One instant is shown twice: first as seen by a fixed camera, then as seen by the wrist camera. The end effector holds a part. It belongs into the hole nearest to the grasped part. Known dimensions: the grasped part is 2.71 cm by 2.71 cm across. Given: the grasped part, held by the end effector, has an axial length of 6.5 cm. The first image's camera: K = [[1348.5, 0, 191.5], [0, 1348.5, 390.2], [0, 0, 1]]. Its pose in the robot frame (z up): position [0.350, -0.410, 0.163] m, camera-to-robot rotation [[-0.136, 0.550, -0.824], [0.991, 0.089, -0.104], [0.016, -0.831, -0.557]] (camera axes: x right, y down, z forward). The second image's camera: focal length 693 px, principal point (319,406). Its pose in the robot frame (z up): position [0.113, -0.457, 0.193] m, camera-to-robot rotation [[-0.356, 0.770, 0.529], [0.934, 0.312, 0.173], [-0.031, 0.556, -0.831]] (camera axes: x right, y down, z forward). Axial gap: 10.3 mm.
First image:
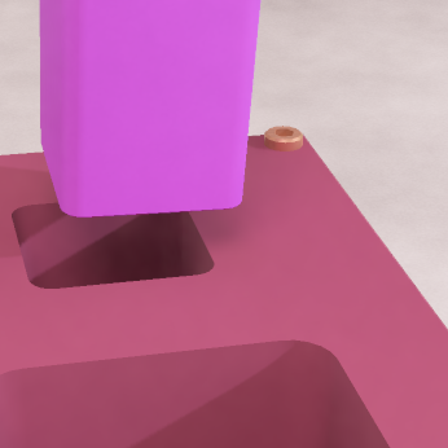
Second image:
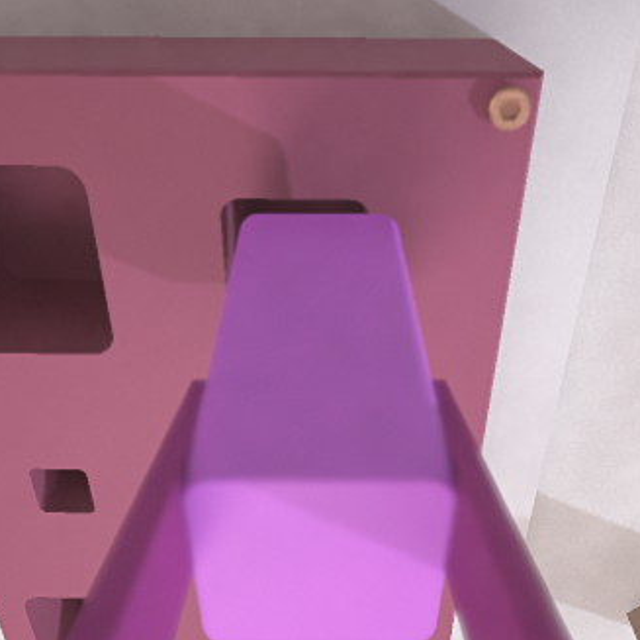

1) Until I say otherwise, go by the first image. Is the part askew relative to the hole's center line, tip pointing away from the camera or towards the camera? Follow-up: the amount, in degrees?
away, 3 degrees

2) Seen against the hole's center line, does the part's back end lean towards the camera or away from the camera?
towards

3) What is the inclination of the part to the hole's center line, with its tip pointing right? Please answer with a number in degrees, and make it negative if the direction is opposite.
-2

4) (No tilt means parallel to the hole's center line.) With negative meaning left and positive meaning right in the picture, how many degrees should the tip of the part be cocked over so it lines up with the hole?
2°

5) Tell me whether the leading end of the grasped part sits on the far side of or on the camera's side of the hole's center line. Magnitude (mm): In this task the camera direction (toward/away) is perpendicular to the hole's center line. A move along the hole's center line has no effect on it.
far side, 2.4 mm

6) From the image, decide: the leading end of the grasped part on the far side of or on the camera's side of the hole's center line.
far side

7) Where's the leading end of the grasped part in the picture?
(138,170)

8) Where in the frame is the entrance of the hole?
(109,238)

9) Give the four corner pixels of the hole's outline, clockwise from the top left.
(9,206), (178,192), (219,272), (31,291)

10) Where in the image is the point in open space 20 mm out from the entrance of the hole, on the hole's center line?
(107,116)

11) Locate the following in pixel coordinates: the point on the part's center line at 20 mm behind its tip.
(143,45)

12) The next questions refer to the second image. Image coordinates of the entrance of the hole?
(295,270)

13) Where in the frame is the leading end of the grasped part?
(319,285)

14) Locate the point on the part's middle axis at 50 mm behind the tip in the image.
(319,473)

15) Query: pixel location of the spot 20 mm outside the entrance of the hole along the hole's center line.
(288,316)

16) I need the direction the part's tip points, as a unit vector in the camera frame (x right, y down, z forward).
[0.00, -0.61, 0.79]

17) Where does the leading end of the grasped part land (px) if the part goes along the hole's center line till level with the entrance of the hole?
(320,263)

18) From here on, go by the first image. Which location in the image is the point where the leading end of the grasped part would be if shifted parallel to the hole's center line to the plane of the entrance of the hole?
(138,231)
